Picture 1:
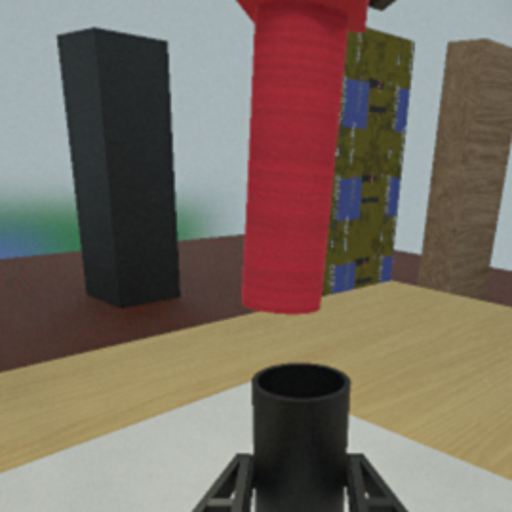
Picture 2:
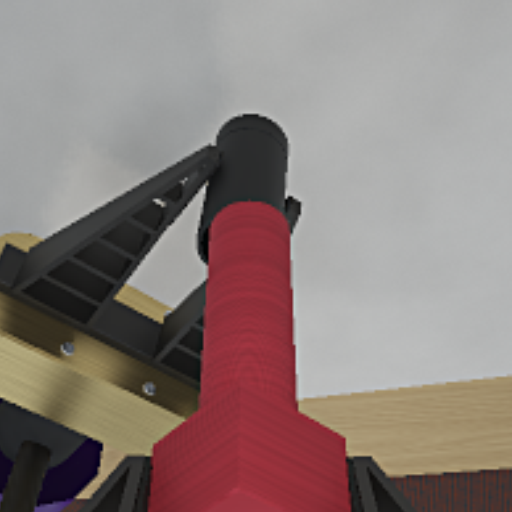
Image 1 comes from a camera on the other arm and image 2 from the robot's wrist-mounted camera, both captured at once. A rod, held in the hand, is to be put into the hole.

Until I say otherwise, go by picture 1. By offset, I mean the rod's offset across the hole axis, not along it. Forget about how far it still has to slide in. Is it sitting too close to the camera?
No
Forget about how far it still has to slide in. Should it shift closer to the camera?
Yes
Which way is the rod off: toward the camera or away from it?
Away from the camera, 15.6 mm.
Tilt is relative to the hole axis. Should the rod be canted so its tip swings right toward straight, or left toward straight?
Right
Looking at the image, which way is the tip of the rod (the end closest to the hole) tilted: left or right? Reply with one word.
left
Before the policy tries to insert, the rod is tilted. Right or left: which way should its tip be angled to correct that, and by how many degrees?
Right, 4 degrees
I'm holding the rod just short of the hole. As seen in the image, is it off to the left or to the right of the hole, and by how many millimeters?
To the left, 5.1 mm
